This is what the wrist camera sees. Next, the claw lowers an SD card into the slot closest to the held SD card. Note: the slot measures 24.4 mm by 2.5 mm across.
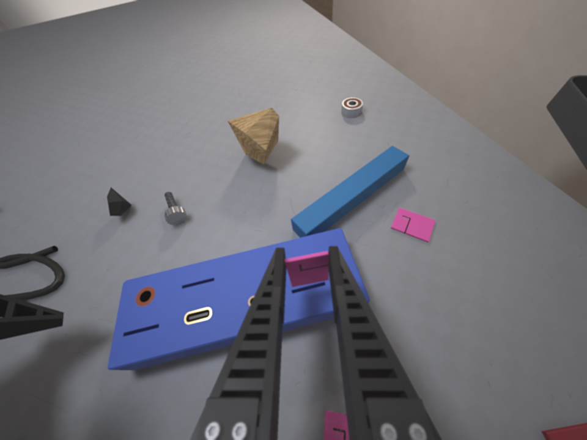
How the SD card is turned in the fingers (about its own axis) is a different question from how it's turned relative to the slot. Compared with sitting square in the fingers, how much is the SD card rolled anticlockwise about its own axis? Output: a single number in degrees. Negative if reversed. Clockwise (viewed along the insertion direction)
9

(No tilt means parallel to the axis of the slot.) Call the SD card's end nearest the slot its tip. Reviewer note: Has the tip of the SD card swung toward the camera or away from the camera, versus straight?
The tip has swung 7° toward the camera.

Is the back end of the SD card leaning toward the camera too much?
No

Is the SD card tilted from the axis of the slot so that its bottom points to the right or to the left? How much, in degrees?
right, 1 degree

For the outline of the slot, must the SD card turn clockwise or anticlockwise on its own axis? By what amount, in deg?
anticlockwise, 3 degrees

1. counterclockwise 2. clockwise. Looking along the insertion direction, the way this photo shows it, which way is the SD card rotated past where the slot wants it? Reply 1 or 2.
2
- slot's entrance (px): (308, 287)
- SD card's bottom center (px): (310, 282)
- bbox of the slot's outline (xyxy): [291, 281, 325, 293]
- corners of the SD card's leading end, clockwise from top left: (291, 284), (328, 277), (328, 280), (292, 287)
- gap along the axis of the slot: 16 mm
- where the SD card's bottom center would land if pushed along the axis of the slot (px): (310, 289)
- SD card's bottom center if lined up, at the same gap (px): (307, 280)
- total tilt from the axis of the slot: 7 degrees
